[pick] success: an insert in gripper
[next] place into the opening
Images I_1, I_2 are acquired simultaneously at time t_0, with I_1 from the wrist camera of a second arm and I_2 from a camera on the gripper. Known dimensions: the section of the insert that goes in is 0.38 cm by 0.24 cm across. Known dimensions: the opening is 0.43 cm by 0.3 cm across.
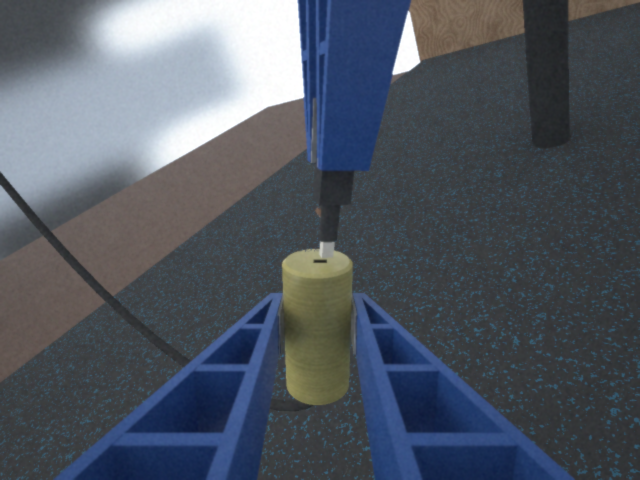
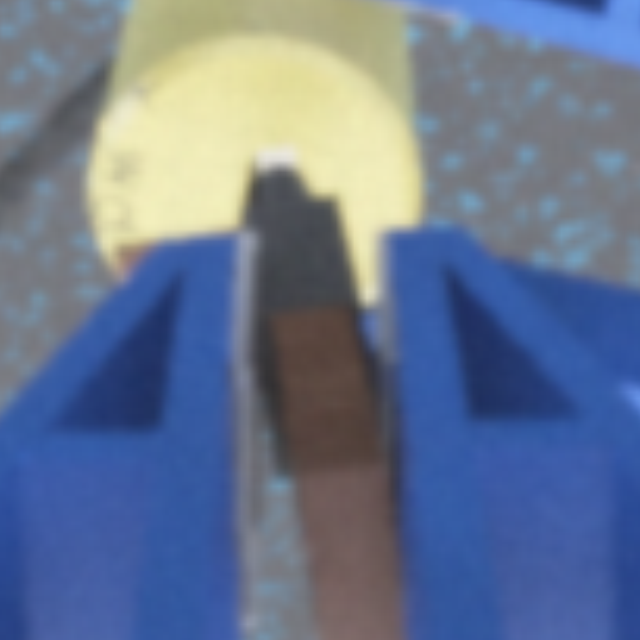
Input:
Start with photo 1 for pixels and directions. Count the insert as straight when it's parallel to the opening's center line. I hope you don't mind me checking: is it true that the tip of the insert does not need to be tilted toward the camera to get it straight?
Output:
No
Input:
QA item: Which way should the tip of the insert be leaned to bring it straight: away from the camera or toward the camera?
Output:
The tip should be leaned 4° toward the camera.
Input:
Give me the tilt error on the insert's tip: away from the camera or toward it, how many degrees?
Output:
Away from the camera, 4°
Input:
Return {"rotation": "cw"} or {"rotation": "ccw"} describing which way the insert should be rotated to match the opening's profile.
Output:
{"rotation": "cw"}
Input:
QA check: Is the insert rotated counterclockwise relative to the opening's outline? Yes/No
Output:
Yes
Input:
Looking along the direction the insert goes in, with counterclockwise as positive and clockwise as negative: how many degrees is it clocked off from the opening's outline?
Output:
19°
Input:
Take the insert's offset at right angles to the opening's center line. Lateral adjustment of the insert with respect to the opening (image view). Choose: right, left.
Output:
Left
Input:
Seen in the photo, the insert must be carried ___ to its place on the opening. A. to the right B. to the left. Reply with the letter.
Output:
B
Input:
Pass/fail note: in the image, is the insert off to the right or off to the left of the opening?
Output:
Off to the right
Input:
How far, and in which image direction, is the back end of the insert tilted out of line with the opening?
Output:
5° to the right
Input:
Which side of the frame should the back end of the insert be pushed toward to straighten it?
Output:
Left
